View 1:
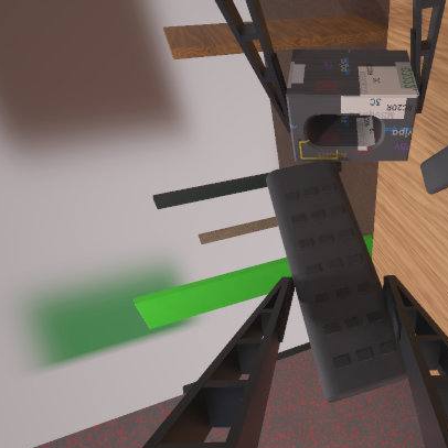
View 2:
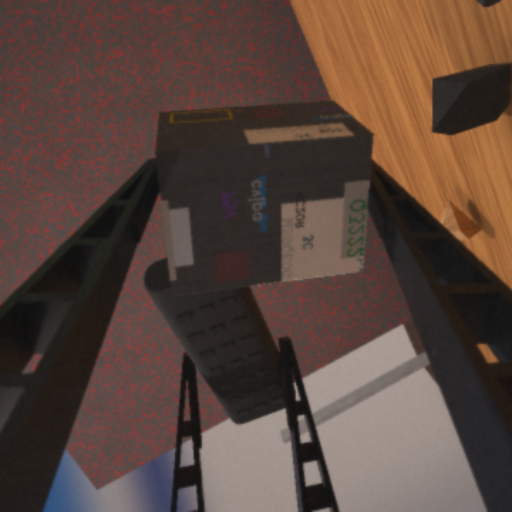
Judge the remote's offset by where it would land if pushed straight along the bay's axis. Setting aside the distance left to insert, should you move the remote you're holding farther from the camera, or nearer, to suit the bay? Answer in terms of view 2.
Nearer

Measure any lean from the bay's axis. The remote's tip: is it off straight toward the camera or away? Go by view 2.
Toward, by 11°.

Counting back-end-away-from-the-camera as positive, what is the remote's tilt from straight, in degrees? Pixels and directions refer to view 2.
11 degrees

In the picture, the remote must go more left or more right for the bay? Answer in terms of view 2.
More right

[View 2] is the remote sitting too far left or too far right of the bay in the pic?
too far left

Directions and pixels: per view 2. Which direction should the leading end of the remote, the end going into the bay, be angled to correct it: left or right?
right

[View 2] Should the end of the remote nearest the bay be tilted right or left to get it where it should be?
right
